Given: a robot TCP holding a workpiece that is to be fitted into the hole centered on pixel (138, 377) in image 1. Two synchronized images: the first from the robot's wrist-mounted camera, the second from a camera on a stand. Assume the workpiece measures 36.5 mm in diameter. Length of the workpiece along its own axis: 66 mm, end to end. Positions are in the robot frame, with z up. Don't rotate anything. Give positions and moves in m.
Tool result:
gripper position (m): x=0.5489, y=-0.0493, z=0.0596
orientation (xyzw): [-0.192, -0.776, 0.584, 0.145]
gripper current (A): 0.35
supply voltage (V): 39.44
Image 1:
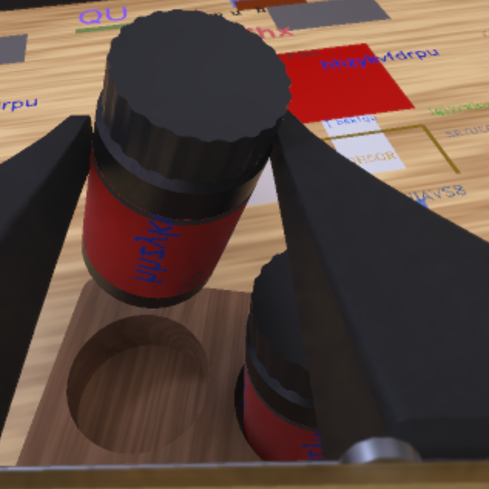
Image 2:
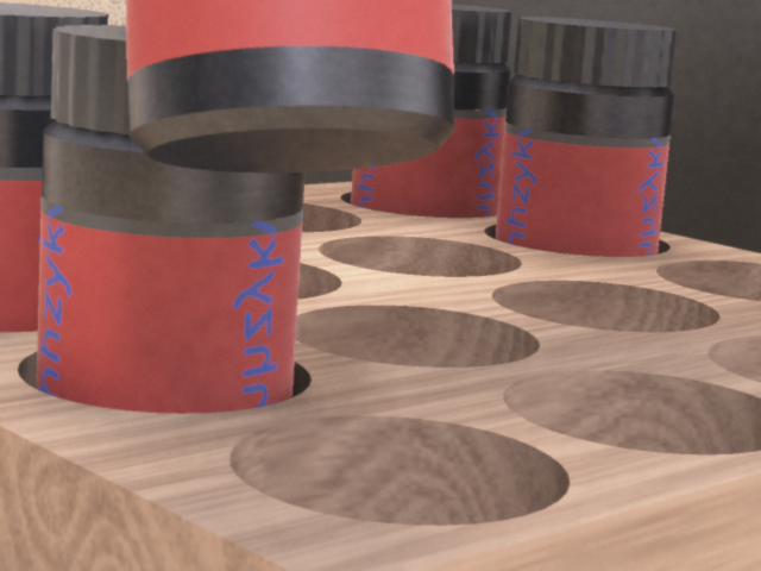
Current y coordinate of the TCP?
-0.0493
